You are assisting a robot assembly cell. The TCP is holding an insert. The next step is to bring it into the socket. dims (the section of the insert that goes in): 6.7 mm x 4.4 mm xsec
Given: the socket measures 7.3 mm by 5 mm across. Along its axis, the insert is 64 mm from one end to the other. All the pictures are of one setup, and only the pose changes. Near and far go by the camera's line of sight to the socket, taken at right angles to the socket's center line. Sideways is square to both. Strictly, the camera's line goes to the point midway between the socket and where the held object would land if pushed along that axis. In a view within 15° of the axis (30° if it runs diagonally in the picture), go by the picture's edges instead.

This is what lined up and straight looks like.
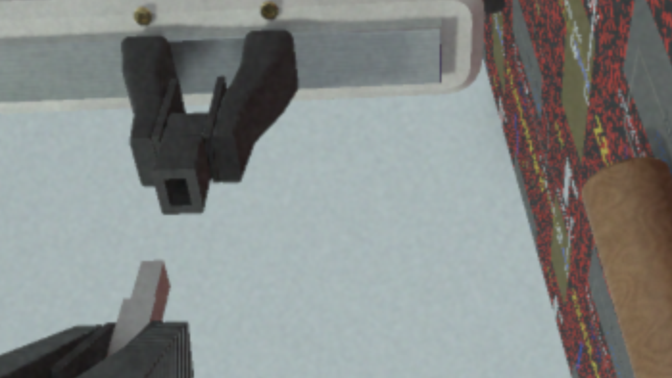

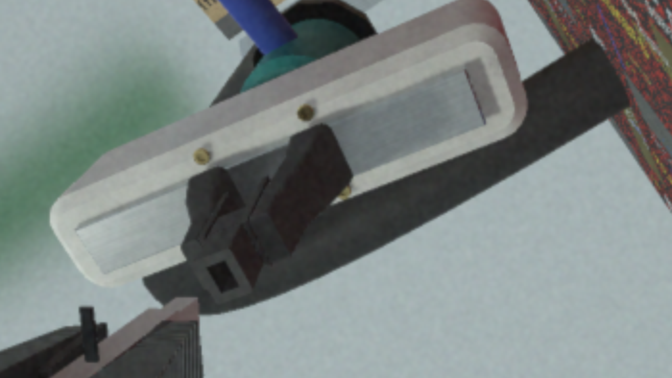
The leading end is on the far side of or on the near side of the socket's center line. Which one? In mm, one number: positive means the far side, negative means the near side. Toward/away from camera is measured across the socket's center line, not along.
-1.7

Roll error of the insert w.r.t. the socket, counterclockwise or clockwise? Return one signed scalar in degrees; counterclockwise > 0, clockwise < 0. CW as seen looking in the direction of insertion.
-21.6
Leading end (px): [189, 312]

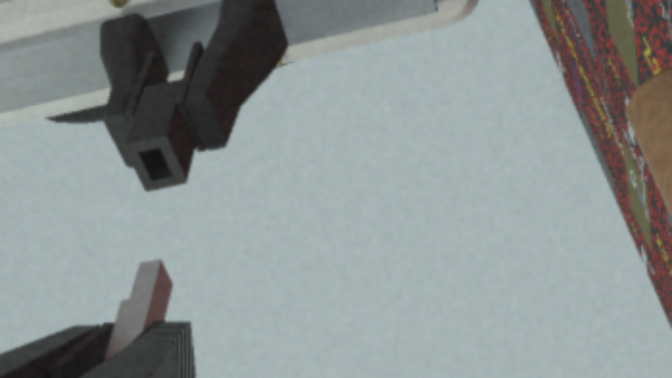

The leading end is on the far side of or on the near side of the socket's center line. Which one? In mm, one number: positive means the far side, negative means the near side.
9.0

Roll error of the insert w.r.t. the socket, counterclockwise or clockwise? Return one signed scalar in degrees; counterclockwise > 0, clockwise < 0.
-2.2
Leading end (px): [156, 272]

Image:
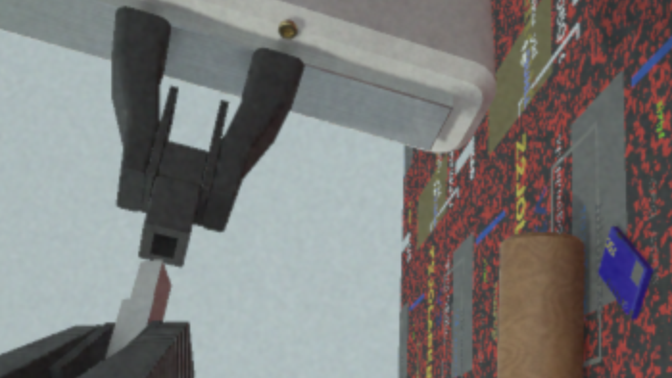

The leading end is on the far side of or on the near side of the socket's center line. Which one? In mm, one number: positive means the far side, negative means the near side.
-4.4

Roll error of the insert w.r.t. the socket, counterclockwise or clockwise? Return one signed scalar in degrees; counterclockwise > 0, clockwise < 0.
24.7
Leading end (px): [156, 272]

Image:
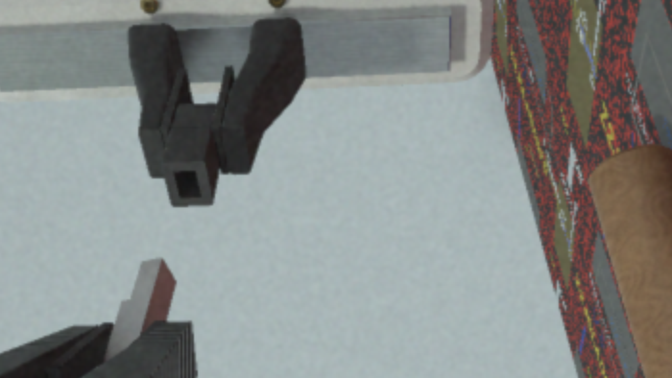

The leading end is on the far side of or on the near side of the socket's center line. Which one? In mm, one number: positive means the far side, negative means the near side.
1.2

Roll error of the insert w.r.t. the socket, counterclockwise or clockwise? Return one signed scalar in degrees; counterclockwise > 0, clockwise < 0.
13.1
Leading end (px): [159, 271]

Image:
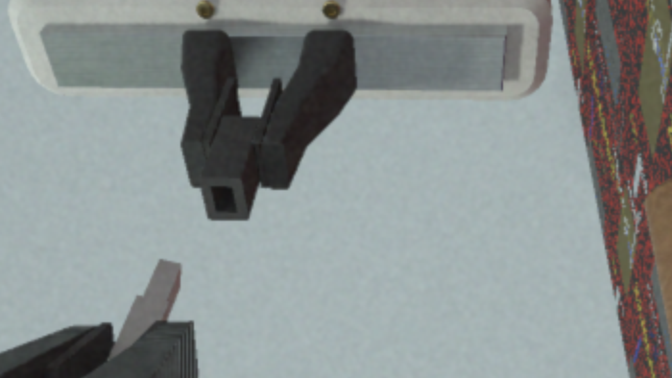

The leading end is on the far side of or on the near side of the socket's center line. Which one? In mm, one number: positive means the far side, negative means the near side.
-0.8

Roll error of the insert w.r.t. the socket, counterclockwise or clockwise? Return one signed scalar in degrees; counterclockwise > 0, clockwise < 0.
-14.2
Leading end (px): [170, 273]

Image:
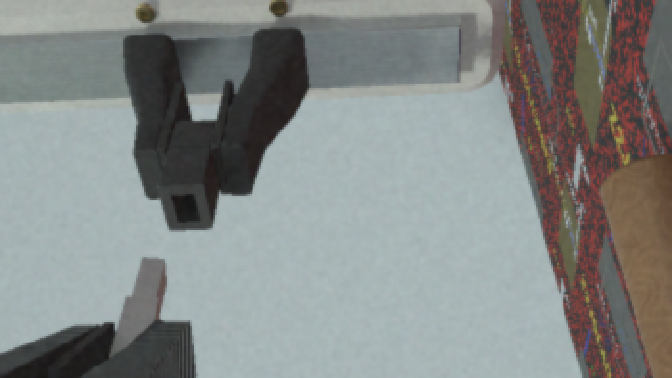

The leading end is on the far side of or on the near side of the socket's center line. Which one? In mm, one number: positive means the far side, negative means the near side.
3.3

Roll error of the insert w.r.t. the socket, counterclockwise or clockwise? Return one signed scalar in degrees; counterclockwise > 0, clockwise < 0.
-9.3
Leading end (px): [155, 270]
